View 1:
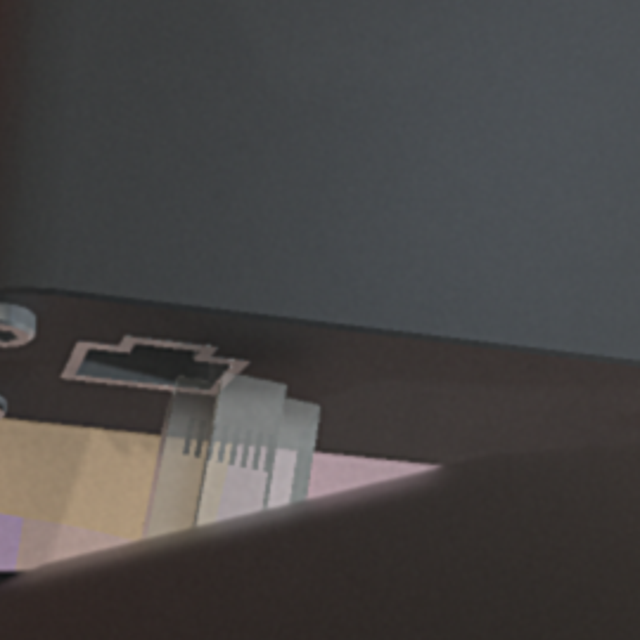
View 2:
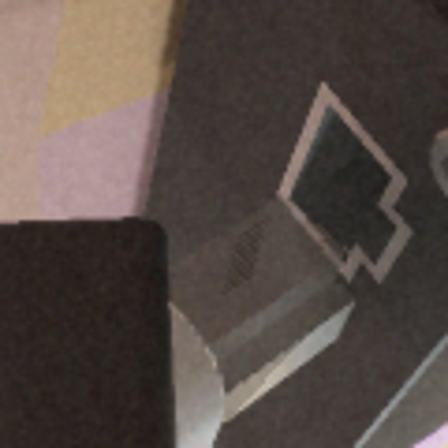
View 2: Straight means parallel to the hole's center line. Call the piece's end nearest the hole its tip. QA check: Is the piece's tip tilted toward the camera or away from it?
The tip is tilted 11° away from the camera.
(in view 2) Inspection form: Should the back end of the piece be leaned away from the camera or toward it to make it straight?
The back end should be leaned 11° away from the camera.
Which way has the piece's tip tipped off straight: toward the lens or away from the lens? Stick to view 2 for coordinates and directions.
Away from the lens, by 11°.
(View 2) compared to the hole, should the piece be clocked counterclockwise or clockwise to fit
clockwise
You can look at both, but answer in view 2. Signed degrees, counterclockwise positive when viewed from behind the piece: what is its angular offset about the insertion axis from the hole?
+7
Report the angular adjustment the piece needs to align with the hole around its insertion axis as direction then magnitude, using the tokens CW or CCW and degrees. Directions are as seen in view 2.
CW 7
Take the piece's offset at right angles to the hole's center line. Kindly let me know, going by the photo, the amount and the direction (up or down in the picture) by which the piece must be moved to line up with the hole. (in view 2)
Up, 4 mm
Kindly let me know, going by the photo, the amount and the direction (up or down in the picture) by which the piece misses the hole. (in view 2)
Down, 4 mm
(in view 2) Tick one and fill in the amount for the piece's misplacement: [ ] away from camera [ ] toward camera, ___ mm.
Away from camera, 7 mm
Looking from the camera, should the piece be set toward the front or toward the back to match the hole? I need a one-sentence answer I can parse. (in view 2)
It should be set toward the front.
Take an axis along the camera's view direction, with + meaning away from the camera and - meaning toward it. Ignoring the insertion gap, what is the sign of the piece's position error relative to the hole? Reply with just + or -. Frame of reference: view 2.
+
